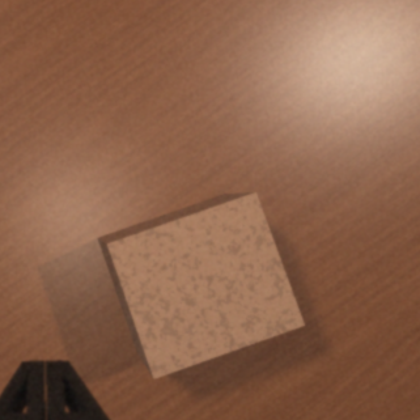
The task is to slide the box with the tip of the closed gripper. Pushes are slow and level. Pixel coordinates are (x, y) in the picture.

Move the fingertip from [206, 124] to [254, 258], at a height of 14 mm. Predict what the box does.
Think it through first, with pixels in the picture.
In the picture, it goes mostly down.
The center of mass is at [192, 277]. Projected to the push's height, it's at [188, 276].
The push's line passes right of the center of mass.
Pushing down, right of the center of mass, turns it clockwise.
Answer: It slides, and turns clockwise by about 40° (seen from above).
